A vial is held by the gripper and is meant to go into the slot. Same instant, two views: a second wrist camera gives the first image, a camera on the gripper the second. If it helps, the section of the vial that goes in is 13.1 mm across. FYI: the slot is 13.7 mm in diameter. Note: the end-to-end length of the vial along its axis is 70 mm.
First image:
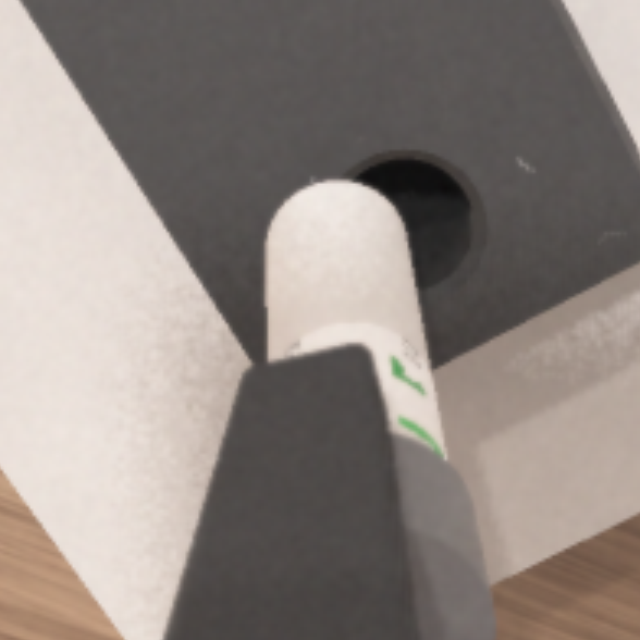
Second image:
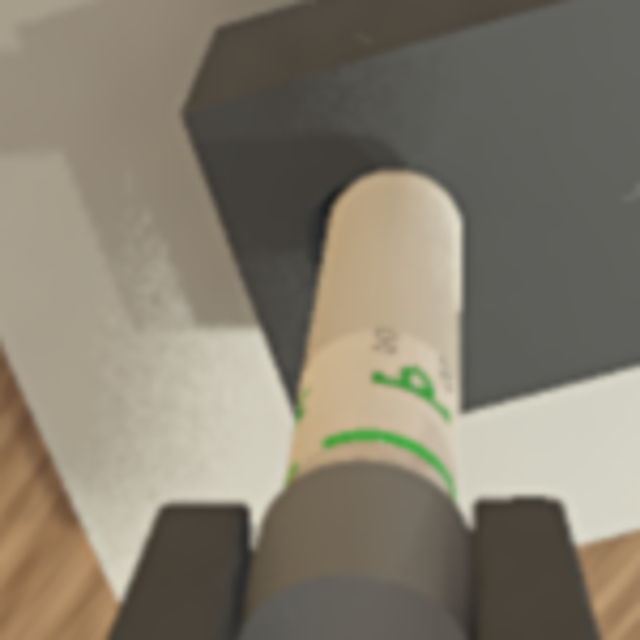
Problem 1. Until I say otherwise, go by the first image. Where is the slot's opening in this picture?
(404, 231)

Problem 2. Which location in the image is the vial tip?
(336, 245)

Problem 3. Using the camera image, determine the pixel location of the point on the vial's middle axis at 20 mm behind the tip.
(344, 329)

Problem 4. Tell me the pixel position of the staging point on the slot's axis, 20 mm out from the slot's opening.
(408, 306)

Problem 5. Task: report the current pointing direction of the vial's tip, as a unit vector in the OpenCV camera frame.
[-0.04, -0.50, 0.86]

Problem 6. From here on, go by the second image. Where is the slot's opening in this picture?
(367, 247)

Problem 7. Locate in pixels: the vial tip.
(395, 228)

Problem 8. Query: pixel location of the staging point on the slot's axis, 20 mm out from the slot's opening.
(361, 328)

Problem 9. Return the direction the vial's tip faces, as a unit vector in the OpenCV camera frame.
[0.01, -0.44, 0.90]

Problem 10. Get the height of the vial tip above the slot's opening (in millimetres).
9.0 mm

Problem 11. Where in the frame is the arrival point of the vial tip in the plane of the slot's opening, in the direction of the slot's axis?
(397, 195)

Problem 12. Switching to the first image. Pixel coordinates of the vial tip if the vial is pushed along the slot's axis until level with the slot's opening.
(337, 213)

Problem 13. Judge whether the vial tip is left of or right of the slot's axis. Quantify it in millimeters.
Left, 6.4 mm

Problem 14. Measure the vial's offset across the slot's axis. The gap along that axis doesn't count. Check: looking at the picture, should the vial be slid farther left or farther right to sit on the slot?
Farther right

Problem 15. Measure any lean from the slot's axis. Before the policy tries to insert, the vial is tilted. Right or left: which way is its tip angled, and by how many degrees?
Left, 2 degrees

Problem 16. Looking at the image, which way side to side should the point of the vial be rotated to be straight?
Right

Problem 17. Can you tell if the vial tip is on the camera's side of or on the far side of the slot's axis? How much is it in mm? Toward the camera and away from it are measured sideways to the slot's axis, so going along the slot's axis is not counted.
Camera's side, 1.9 mm

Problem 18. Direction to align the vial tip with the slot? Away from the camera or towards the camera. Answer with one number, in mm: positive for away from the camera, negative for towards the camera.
1.9
